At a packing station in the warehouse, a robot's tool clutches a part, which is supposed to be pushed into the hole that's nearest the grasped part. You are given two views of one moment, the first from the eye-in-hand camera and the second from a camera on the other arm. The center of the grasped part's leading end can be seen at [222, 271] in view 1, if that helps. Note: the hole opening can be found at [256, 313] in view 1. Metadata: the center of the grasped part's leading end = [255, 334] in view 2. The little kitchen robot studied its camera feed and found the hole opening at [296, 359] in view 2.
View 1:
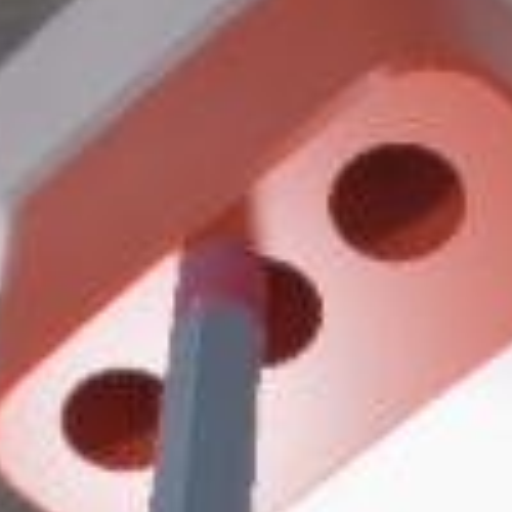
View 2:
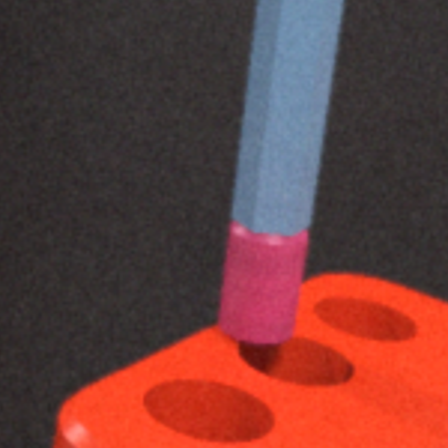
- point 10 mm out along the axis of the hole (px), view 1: [260, 362]
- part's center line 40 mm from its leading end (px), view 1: [203, 488]
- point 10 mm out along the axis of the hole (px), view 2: [313, 279]
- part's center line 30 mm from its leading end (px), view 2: [289, 84]
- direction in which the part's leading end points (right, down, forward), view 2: [-0.13, 0.91, 0.40]
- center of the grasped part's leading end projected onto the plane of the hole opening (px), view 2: [254, 337]
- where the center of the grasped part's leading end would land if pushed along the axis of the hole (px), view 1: [221, 269]
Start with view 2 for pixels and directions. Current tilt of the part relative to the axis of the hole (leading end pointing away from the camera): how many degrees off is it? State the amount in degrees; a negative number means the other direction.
1
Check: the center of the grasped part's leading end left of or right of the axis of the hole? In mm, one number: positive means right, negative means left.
-5.2
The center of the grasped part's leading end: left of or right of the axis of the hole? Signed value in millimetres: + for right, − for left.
-5.2
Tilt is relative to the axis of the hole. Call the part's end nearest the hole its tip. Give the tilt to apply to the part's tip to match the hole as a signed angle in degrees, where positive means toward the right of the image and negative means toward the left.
-4°
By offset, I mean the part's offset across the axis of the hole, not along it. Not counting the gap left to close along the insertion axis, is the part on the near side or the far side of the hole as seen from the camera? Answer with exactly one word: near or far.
far
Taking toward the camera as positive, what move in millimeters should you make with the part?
3.6 mm
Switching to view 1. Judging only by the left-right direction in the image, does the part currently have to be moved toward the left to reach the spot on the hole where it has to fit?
No
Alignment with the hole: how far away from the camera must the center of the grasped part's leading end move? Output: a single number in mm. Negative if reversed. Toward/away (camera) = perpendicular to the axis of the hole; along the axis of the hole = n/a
5.5
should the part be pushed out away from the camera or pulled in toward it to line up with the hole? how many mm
pushed out away from the camera, 5.5 mm
